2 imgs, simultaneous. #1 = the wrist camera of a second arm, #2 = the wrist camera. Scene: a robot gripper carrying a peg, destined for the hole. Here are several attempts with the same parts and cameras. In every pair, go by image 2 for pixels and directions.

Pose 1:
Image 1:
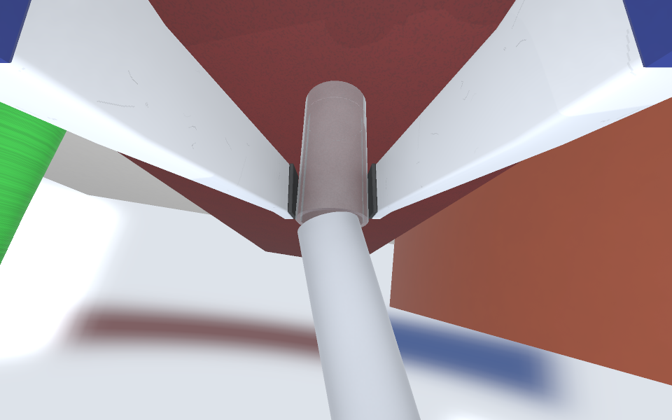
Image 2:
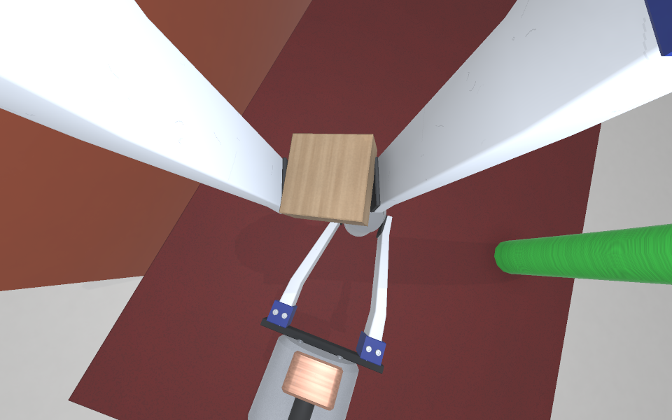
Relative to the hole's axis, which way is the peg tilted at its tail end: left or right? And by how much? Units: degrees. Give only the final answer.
Left, 16°
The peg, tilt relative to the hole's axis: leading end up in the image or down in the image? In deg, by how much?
Up, 1°
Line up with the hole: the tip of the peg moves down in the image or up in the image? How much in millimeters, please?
Up, 6 mm
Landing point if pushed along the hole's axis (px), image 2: [366, 217]
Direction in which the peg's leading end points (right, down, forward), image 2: [0.26, 0.17, 0.95]

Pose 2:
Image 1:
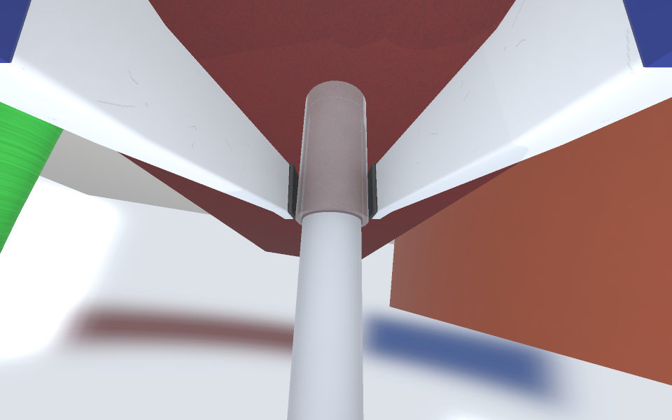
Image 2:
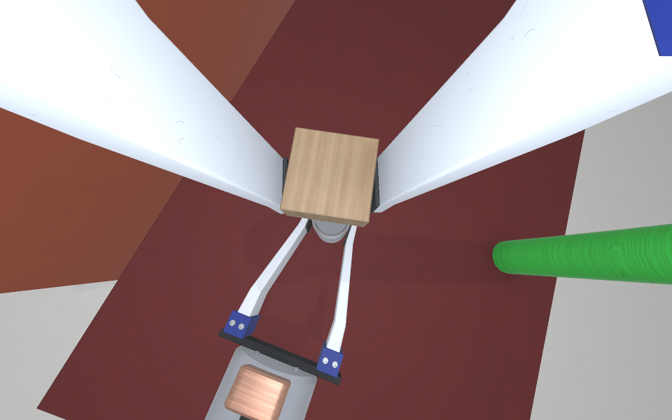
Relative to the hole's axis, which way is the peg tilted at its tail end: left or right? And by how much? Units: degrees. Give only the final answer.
0°
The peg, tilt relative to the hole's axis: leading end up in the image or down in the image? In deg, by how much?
0°
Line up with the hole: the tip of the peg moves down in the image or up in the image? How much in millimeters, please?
0 mm
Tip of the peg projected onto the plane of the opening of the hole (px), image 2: [331, 219]
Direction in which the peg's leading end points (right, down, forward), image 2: [-0.02, 0.19, 0.98]
